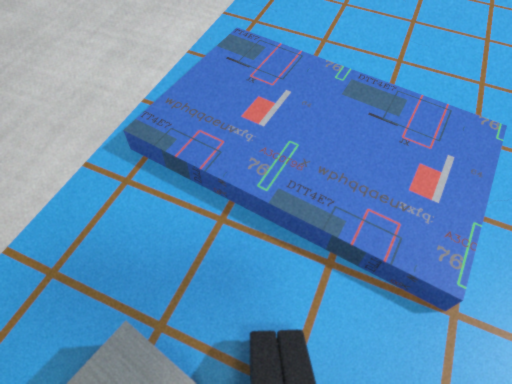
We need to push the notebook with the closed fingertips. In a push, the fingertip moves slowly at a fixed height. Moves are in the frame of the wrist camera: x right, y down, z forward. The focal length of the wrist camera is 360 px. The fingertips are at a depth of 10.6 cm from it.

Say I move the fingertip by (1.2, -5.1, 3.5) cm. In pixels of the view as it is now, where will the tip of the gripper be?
(300, 175)

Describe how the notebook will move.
It slides along with almost no turn.
